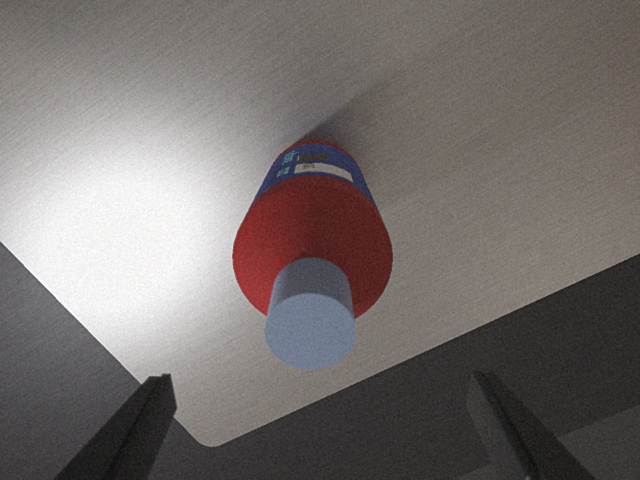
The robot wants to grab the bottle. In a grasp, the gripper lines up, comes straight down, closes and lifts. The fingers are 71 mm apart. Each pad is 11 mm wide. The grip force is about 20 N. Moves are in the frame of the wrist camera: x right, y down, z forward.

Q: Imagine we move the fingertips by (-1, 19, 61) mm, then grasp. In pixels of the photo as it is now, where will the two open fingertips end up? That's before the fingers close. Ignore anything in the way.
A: (228, 380) and (407, 379)

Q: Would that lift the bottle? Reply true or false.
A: false

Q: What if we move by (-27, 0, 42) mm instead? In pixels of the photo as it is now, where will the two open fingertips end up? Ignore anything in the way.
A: (143, 343) and (346, 342)
